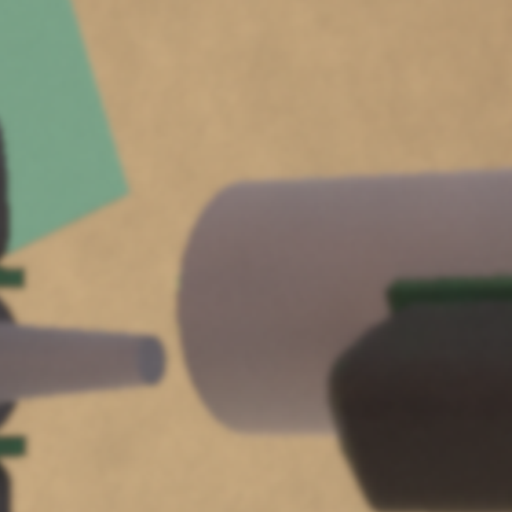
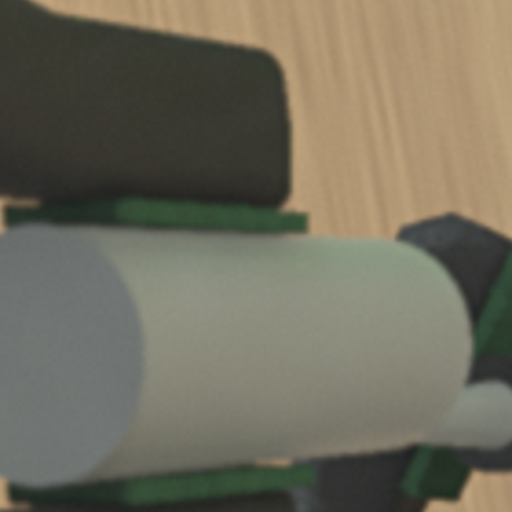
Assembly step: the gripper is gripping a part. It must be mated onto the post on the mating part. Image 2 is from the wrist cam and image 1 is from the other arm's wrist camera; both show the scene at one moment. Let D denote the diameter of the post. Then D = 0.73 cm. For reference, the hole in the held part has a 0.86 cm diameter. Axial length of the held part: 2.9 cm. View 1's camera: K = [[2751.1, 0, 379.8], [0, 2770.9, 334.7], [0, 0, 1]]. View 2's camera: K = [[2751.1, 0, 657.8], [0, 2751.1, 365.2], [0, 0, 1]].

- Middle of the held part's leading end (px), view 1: (245, 308)
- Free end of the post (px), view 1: (152, 360)
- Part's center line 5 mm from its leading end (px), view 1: (345, 306)
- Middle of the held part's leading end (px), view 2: (379, 344)
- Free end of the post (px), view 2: (411, 420)
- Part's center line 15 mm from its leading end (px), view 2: (220, 349)
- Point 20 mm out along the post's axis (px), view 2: (199, 436)
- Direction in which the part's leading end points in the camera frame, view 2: [0.39, -0.02, 0.92]
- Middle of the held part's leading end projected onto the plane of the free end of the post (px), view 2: (402, 343)
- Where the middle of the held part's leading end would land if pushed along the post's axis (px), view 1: (198, 309)
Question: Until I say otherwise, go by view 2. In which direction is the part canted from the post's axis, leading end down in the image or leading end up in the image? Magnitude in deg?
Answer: 0.4 degrees up
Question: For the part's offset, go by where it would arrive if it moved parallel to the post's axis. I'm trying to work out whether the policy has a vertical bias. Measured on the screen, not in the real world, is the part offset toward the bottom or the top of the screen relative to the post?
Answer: Top
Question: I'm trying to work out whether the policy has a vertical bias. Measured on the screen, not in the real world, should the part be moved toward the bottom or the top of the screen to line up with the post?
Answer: Bottom
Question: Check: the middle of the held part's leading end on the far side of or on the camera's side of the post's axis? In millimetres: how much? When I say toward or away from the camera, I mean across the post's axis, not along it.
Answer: 0.3 mm to the far side
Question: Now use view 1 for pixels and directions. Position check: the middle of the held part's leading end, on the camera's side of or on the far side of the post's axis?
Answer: Far side
